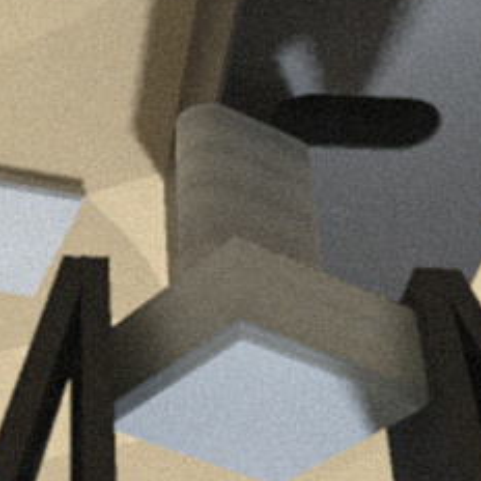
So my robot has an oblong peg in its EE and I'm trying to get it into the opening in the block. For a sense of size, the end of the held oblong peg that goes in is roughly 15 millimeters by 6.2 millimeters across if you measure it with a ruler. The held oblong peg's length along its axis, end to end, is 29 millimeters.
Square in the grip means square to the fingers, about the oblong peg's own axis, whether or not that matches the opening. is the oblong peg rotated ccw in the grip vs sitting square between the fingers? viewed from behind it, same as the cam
no
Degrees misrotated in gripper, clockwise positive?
+30°
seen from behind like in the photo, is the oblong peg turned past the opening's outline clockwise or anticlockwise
clockwise
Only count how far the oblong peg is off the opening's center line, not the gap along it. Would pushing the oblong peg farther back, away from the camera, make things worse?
No
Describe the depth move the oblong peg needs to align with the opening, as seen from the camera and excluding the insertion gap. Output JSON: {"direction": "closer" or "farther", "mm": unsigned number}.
{"direction": "farther", "mm": 2.9}
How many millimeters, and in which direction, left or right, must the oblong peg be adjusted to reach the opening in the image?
11.1 mm, right
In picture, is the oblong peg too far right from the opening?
No
